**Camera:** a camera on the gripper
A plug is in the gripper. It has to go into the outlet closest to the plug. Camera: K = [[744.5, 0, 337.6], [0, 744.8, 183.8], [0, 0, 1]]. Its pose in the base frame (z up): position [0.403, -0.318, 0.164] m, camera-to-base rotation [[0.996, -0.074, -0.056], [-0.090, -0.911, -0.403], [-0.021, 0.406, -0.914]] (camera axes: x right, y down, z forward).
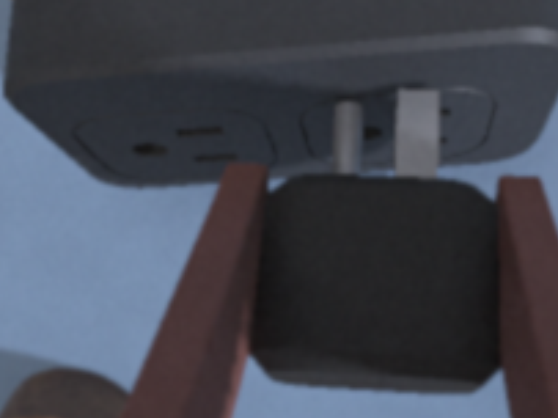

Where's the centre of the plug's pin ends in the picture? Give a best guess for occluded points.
(385, 107)

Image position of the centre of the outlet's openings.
(397, 131)

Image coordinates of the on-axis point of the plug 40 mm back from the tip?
(374, 351)

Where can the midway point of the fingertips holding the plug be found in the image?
(380, 219)

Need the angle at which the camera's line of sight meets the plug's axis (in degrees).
63 deg

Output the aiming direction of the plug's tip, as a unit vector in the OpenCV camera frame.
[0.06, -0.93, 0.35]

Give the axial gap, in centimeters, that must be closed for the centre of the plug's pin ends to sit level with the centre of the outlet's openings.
0.1 cm

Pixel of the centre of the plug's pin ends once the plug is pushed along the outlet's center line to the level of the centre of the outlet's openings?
(384, 102)

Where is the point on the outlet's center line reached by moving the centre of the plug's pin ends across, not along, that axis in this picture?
(397, 136)

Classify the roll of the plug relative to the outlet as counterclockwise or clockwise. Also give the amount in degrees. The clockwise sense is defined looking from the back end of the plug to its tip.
clockwise, 2 deg

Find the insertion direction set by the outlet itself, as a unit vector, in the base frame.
[0.00, 0.73, -0.69]

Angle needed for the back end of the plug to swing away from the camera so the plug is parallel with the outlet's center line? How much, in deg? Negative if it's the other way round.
2

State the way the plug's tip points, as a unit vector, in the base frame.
[0.11, 0.70, -0.70]

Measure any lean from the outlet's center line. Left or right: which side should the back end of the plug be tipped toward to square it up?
Right

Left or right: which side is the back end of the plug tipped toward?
Left

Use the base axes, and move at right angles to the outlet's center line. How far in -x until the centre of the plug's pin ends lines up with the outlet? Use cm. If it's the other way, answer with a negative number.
-0.2

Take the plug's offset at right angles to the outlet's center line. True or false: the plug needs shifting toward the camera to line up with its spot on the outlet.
False

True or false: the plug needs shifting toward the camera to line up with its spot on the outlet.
False

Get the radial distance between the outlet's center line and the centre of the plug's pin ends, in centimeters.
1.3 cm
